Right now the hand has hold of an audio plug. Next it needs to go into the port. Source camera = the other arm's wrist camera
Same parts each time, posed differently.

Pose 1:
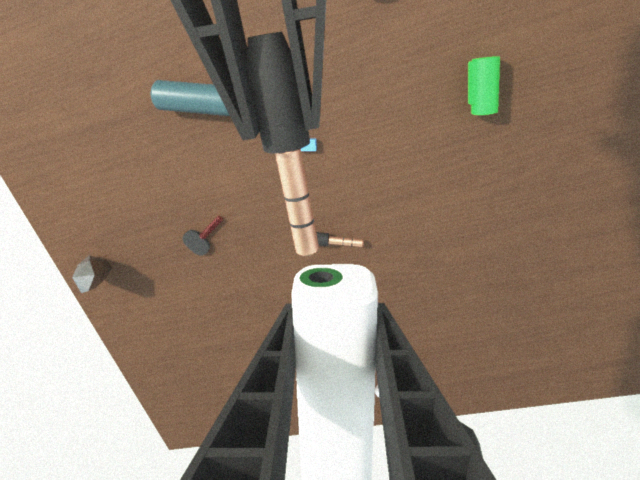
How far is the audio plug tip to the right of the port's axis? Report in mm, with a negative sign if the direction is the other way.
-3.4
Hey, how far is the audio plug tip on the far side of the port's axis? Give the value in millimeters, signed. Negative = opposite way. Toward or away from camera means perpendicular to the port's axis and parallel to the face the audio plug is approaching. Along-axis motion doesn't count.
0.6
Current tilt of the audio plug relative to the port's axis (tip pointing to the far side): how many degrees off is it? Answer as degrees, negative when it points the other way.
6.0
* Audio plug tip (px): [307, 251]

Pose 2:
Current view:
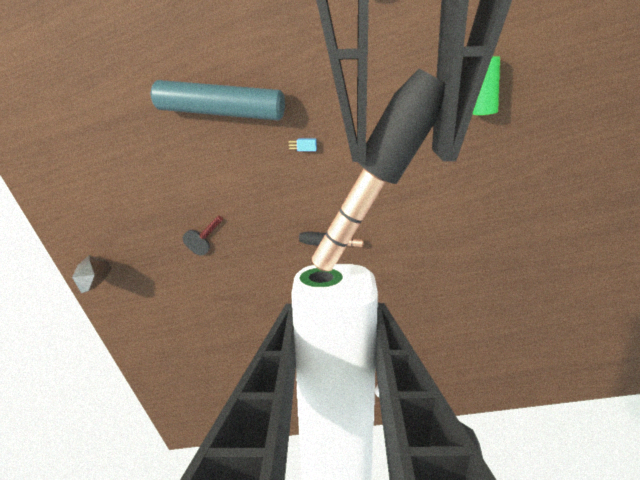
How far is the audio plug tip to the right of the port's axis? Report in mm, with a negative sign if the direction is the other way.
0.0
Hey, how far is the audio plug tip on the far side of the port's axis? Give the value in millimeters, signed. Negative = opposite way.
-2.2
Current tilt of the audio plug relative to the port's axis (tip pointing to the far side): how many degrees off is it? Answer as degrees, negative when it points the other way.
4.4
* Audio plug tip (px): [320, 265]

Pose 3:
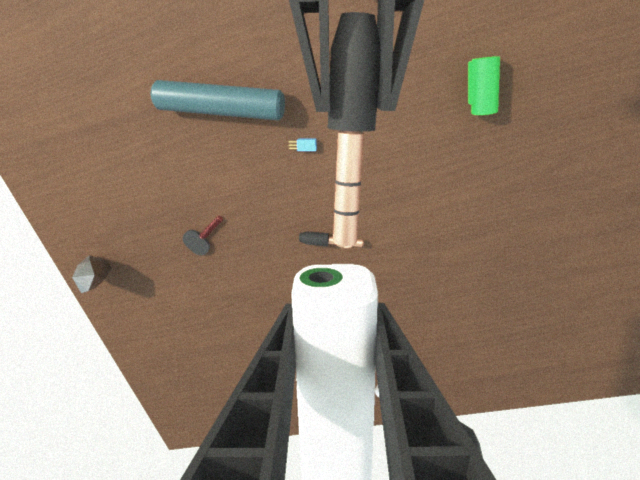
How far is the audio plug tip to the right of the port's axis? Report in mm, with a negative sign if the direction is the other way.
6.6
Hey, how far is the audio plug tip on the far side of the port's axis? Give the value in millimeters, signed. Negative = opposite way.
-2.4
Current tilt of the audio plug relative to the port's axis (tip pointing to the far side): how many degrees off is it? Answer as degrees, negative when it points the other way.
-1.6
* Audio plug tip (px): [344, 244]

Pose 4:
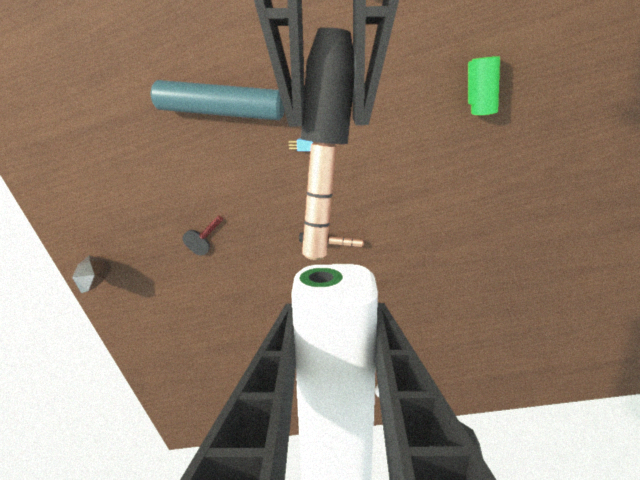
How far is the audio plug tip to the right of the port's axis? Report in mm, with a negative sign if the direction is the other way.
-1.8
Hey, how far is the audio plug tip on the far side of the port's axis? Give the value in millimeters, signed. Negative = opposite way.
-4.2
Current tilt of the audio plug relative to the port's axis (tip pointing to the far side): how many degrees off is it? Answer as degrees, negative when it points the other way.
-4.4
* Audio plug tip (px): [314, 256]
